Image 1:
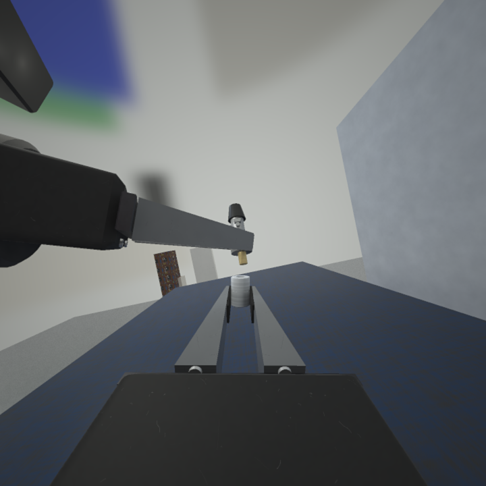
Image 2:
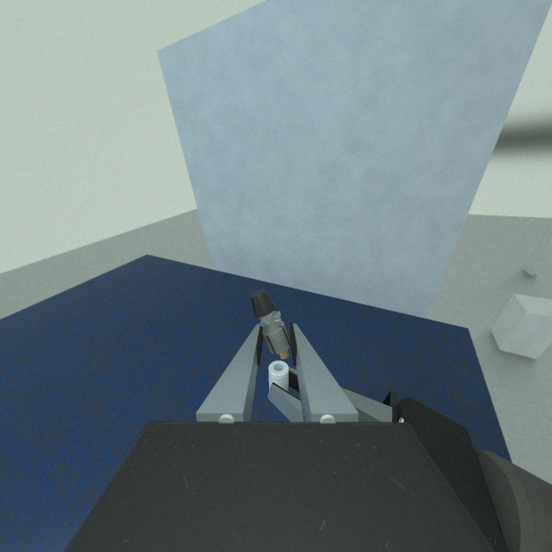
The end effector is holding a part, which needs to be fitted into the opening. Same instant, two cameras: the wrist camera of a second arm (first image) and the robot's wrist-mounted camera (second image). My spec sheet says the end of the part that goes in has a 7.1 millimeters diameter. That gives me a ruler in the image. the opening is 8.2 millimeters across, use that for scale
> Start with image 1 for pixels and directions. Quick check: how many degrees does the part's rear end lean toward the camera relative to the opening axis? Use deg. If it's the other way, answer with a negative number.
-19
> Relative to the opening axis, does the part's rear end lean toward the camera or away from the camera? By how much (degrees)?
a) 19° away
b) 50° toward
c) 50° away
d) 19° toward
a
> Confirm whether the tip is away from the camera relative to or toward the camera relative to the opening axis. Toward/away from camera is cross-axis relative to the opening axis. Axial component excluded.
toward
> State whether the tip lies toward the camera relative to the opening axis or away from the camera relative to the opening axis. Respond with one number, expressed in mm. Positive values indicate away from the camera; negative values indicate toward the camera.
-4.2
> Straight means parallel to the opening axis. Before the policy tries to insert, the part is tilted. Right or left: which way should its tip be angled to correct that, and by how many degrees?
Left, 8 degrees
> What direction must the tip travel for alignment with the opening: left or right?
left
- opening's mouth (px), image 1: [240, 276]
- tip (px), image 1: [243, 264]
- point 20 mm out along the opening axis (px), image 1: [240, 253]
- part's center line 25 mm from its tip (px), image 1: [239, 237]
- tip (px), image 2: [284, 355]
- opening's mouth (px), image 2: [278, 367]
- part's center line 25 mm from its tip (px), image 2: [273, 329]
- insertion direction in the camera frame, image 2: [0.01, 0.94, 0.33]
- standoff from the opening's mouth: 11.2 mm
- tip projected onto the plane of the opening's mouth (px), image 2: [284, 367]
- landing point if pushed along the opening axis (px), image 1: [243, 277]
